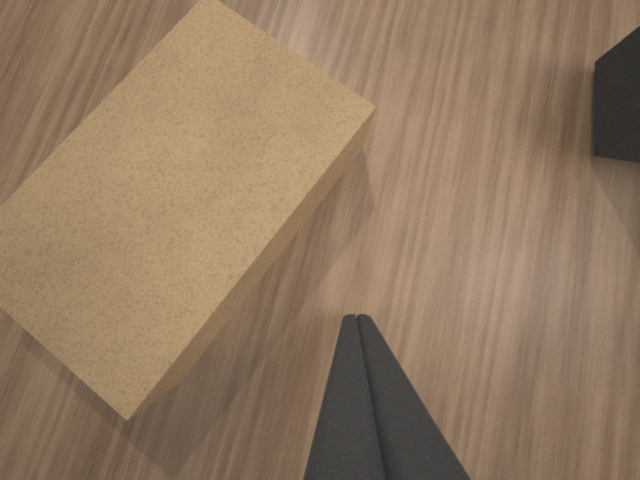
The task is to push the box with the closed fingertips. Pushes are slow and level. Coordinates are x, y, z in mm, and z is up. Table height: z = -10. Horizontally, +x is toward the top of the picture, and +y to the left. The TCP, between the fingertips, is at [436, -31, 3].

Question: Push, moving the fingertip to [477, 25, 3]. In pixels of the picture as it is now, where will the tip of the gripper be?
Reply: [222, 217]

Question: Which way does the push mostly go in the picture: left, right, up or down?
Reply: left

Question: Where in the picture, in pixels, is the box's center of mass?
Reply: [192, 194]

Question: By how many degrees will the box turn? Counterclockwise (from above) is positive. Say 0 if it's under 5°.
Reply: 0

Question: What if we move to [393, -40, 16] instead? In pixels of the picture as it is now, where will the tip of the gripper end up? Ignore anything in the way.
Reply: [391, 457]

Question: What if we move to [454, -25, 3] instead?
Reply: [340, 271]
